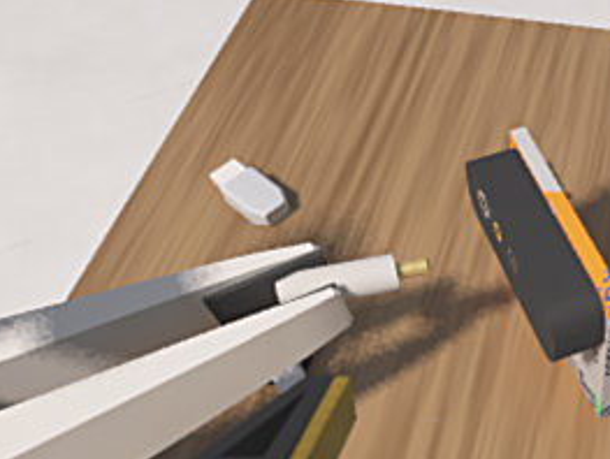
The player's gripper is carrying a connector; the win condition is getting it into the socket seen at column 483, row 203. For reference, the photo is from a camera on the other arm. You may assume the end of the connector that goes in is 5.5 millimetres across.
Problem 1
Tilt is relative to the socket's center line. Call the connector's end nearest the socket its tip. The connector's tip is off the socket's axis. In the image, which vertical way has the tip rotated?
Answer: Down
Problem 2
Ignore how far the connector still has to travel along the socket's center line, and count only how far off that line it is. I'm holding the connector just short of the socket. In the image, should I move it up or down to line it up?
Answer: up
